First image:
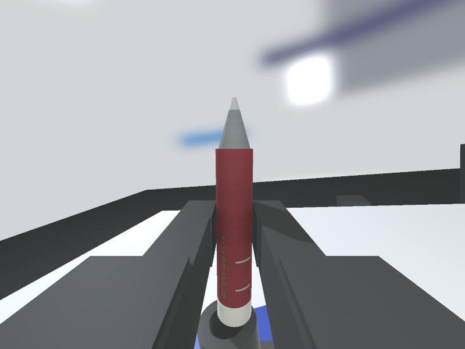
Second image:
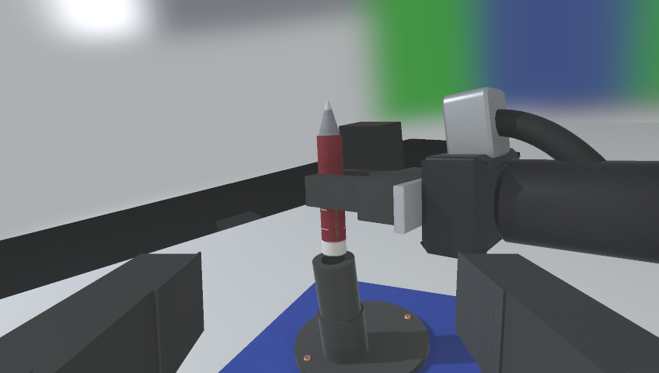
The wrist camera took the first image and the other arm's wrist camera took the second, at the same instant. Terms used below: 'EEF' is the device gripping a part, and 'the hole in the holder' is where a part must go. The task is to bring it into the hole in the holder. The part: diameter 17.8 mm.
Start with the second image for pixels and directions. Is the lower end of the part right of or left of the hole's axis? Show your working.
Leading end at (334, 253), hole at (333, 258)
Gap along the axis ≈ 2.4 mm
Pushed straight in, it lands at (334, 256)
Its miss has a component of 2.0 px right
Scale that way ≈ 1.37 px/mm
Offset = 2.0 / 1.37 = 1.5 mm
Answer: Right

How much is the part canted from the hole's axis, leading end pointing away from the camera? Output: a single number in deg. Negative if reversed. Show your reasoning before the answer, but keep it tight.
If it were straight, the part would be seen about 66° from end-on
It's seen about 72° from end-on
Its tail end leans 72 - 66 = 6° away from the camera, so its leading end points toward the camera
Answer: -6

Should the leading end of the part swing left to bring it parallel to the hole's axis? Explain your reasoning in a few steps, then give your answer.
Leading end at (334, 253)
50 mm back along its center line: (331, 185)
If it were straight, that would be at (325, 187)
The difference has a component of 6.3 px right
At about 1.42 px/mm, that's 6.3 / 1.42 = 4.4 mm
Its tail end leans asin(4.4 / 50) = 5° that way, so its leading end points left
Answer: No

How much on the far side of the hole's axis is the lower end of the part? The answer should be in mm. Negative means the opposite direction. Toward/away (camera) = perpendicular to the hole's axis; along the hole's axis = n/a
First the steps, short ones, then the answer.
The second image: leading end at (334, 253), hole at (333, 258)
The first image: leading end at (234, 312), hole at (226, 320)
Let g be the gap along the axis, d the offset away from the second image's camera, and s the offset to the right in the second image
s ≈ 1.5 mm
In the second image it looks 4.0 mm out along the axis: 0.91 g + 0.42 d = 4.0
In the first image it looks 4.5 mm across the axis (right is positive): 0.85 d + 0.52 s = 4.5
Solving: g = 2.4 mm, d = 4.4 mm
Answer: 4.4

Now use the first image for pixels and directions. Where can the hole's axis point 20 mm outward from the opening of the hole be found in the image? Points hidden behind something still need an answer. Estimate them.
(221, 285)

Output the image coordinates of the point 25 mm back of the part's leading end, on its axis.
(234, 268)

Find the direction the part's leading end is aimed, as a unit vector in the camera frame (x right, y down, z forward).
[0.00, 0.99, 0.12]

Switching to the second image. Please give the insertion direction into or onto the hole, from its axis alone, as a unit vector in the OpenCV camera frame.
[0.13, 0.96, 0.25]

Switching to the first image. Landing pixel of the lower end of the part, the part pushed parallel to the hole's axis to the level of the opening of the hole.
(234, 316)
